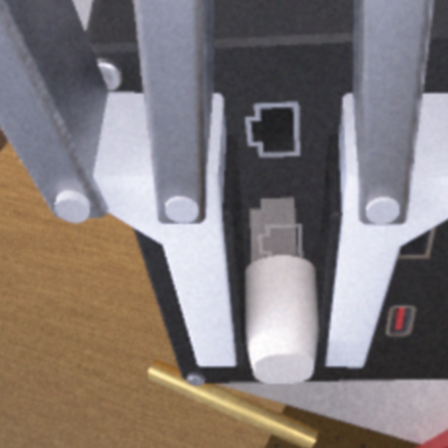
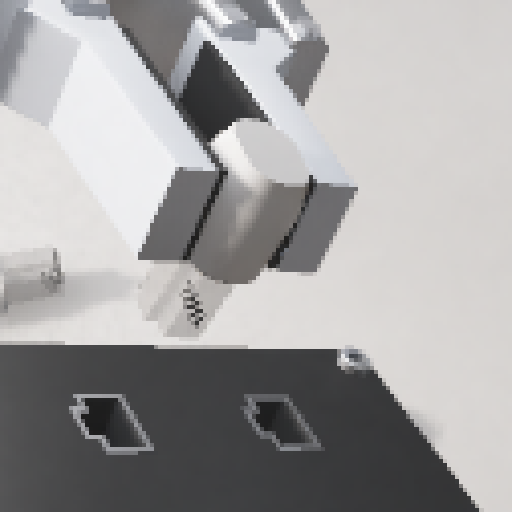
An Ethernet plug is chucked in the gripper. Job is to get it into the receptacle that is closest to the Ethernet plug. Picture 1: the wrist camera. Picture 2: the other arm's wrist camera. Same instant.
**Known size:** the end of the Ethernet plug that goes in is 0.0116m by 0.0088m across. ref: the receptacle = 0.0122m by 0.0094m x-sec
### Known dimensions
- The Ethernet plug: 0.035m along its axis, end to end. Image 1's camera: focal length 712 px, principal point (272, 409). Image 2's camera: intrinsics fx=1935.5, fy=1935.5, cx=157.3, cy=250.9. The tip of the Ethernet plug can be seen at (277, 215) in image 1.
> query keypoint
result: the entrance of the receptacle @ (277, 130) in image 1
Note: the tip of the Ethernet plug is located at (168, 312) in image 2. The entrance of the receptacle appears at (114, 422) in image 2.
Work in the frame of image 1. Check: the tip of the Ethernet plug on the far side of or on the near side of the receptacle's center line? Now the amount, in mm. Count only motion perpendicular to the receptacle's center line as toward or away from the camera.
1 mm to the far side
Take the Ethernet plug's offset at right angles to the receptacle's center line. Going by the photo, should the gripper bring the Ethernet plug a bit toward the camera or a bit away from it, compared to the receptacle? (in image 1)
A bit toward the camera, 1 mm.
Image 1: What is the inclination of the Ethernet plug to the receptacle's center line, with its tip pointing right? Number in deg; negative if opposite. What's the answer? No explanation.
-2.6
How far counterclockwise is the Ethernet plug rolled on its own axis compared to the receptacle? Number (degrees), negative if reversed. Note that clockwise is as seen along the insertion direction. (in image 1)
-2.8
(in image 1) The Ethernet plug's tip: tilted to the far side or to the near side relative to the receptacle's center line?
Near side
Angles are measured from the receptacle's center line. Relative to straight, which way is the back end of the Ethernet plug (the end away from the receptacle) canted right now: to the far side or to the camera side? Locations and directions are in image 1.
Far side
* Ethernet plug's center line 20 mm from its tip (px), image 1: (280, 300)
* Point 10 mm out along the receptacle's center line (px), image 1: (277, 163)
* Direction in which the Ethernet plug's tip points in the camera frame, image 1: [-0.03, -0.94, 0.35]
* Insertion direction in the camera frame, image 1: [0.01, -0.88, 0.47]
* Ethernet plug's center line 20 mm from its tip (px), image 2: (226, 222)
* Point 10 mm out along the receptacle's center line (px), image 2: (135, 376)
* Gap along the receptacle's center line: 24 mm
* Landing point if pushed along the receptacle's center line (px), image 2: (116, 426)
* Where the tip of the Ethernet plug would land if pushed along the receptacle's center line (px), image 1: (278, 134)
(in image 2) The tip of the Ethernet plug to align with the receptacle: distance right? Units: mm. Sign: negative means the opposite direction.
-1
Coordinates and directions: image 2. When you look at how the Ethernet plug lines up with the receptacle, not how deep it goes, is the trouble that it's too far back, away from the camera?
No
